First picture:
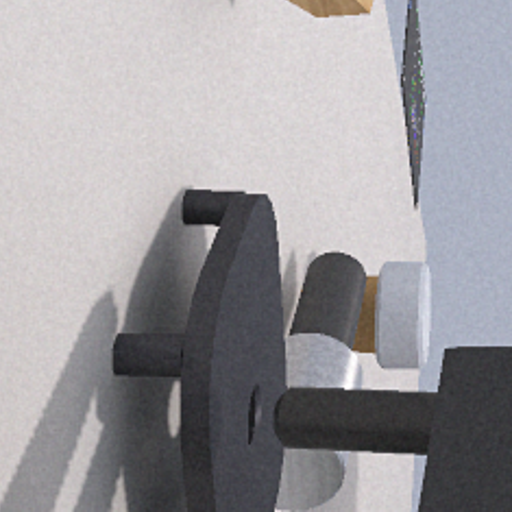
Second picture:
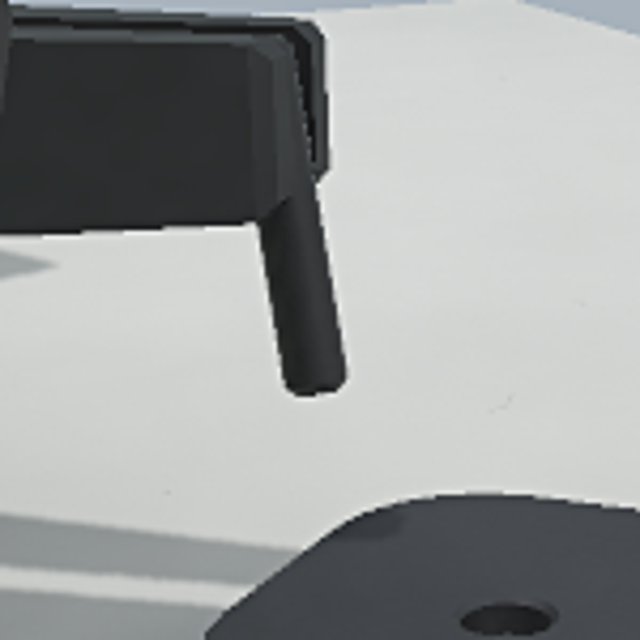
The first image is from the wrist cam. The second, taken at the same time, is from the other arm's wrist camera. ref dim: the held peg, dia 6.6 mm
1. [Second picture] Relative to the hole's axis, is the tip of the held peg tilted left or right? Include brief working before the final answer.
Tip at (318, 393)
10 mm back along its center line: (301, 295)
If it were straight, that would be at (313, 297)
The difference has a component of 12.5 px left
At about 10.01 px/mm, that's 12.5 / 10.01 = 1.2 mm
Its tail end leans asin(1.2 / 10) = 7° that way, so its tip points right
=> Right

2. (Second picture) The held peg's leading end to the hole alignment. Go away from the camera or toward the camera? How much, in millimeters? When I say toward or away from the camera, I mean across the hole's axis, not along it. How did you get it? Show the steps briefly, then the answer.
The second picture: tip at (318, 393), hole at (506, 615)
The first picture: tip at (281, 416), hole at (254, 417)
Let g be the gap along the axis, d the offset away from the second picture's camera, and s the offset to the right in the second picture
s ≈ -16.4 mm
In the second picture it looks 22.2 mm out along the axis: 0.92 g + 0.4 d + 0.02 s = 22.2
In the first picture it looks 2.9 mm out along the axis: 0.98 g - 0.17 d + 0.08 s = 2.9
Solving: g = 10.1 mm, d = 33.2 mm
=> Toward, 33.2 mm

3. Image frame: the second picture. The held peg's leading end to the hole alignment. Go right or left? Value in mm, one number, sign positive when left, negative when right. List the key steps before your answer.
Tip at (318, 393), hole at (506, 615)
Gap along the axis ≈ 9.9 mm
Pushed straight in, it lands at (322, 486)
Its miss has a component of 176.7 px left
Scale that way ≈ 10.78 px/mm
Offset = 176.7 / 10.78 = 16.4 mm
=> -16.4

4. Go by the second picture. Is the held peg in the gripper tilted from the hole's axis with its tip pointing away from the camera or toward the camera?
Toward
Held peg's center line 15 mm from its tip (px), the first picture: (410, 422)
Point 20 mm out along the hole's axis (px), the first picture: (402, 420)
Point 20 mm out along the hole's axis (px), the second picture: (500, 388)
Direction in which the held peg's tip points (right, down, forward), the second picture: [0.17, 0.98, 0.05]
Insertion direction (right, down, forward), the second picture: [0.06, 0.96, 0.26]
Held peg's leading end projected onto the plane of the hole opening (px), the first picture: (191, 415)
